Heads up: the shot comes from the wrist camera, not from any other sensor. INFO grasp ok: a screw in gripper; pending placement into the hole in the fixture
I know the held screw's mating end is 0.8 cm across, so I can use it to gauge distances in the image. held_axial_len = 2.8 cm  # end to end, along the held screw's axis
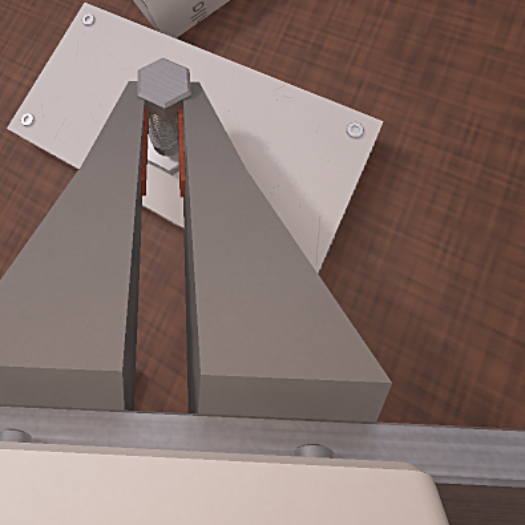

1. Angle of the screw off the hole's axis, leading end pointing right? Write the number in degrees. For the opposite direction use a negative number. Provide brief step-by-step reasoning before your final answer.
Leading end at (163,137)
20 mm back along its center line: (163,98)
If it were straight, that would be at (144,114)
The difference has a component of 18.3 px right
At about 3.99 px/mm, that's 18.3 / 3.99 = 4.6 mm
Its rear end leans asin(4.6 / 20) = 13° that way, so its leading end points left
Final answer: -13
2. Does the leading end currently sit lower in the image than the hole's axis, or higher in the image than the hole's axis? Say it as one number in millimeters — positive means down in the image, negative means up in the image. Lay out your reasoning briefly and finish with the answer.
Leading end at (163,137), hole at (168,140)
Gap along the axis ≈ 5.8 mm
Pushed straight in, it lands at (168,142)
Its miss has a component of 2.3 px down in the image
Scale that way ≈ 3.43 px/mm
Offset = 2.3 / 3.43 = 0.7 mm
Final answer: +0.7
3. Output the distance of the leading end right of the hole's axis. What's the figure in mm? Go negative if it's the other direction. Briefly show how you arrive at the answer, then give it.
Leading end at (163,137), hole at (168,140)
Gap along the axis ≈ 5.8 mm
Pushed straight in, it lands at (168,142)
Its miss has a component of 0.2 px left
Scale that way ≈ 3.46 px/mm
Offset = 0.2 / 3.46 = 0.1 mm
Final answer: -0.1
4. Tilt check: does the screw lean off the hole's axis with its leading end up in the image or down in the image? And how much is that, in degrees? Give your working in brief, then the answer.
Leading end at (163,137)
20 mm back along its center line: (163,98)
If it were straight, that would be at (144,114)
The difference has a component of 15.6 px up in the image
At about 3.87 px/mm, that's 15.6 / 3.87 = 4.0 mm
Its rear end leans asin(4.0 / 20) = 12° that way, so its leading end points down in the image
Final answer: Down, 12°
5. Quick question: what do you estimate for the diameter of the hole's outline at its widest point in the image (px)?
33 px
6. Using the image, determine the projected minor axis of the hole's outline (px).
31 px
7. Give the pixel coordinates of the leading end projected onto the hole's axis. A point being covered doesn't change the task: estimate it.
(163,134)
